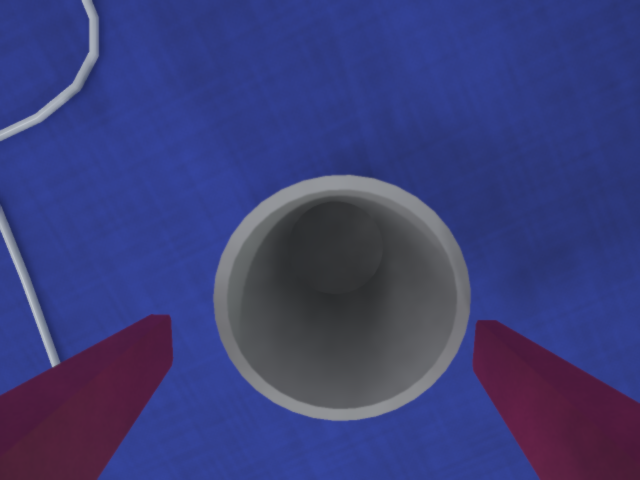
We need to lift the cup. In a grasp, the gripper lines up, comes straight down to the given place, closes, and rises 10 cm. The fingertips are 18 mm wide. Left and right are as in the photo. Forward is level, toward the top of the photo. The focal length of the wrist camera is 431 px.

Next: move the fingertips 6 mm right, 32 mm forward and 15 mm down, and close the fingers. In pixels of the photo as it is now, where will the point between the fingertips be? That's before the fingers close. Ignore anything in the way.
(338, 241)

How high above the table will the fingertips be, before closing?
30 mm

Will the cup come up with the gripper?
Yes
